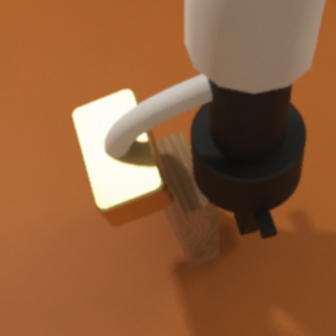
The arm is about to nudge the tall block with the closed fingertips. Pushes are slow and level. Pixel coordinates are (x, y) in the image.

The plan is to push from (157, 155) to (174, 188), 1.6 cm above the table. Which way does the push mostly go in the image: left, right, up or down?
down

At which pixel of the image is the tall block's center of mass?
(186, 201)

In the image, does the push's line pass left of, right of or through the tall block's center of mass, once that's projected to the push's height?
Through it

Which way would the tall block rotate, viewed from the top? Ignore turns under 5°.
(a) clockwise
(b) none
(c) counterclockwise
b
